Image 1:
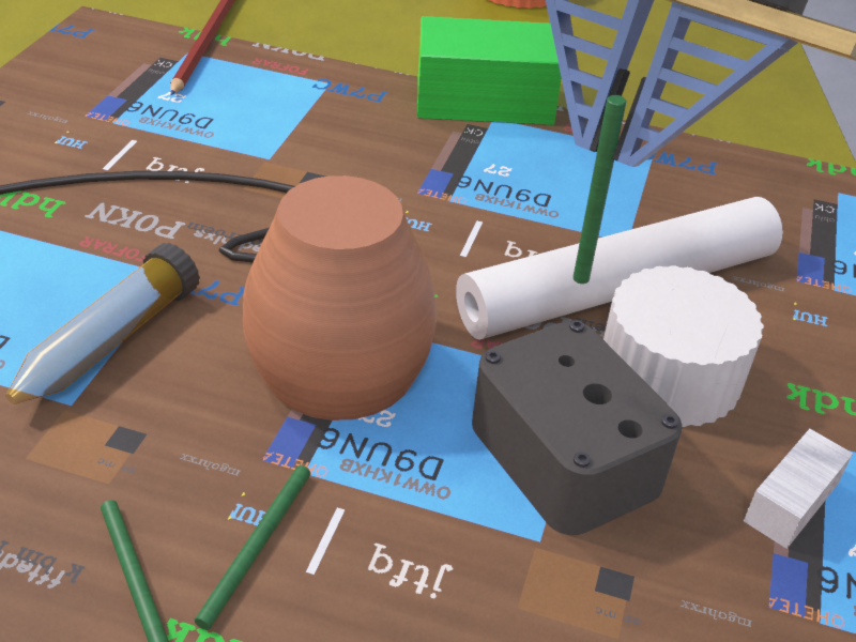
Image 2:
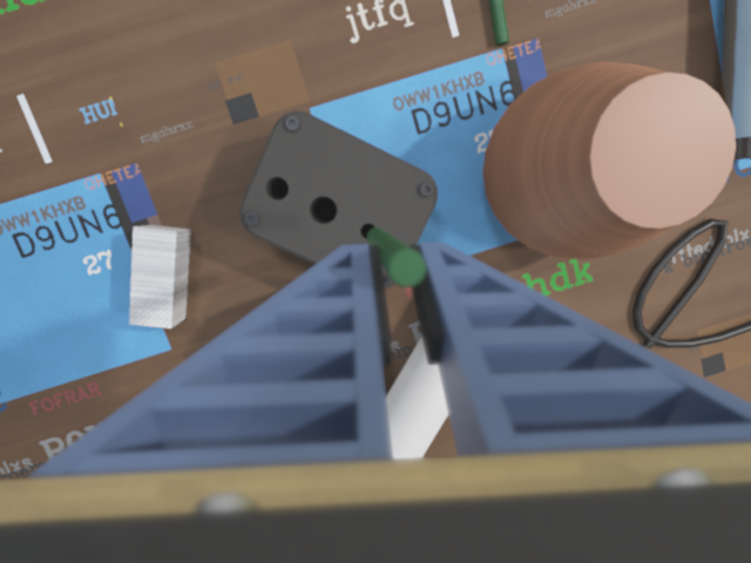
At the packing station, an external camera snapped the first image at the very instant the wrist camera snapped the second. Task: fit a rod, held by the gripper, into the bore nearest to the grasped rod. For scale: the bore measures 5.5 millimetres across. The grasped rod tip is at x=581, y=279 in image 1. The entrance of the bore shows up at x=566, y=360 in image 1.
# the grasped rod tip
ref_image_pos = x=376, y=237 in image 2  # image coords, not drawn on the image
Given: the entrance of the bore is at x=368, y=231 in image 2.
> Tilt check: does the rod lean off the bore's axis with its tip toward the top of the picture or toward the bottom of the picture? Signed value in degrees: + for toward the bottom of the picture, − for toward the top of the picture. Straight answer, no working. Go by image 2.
0
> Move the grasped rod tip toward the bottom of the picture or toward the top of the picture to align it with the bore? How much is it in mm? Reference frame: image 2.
down, 0.3 mm
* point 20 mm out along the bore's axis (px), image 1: x=575, y=314
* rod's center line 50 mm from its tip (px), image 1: x=609, y=137
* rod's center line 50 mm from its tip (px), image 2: x=397, y=258
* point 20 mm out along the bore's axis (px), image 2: x=371, y=234
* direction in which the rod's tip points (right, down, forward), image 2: [-0.06, -0.16, 0.98]
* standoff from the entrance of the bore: 34.4 mm
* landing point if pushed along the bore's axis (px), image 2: x=369, y=230
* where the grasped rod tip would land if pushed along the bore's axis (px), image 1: x=564, y=360
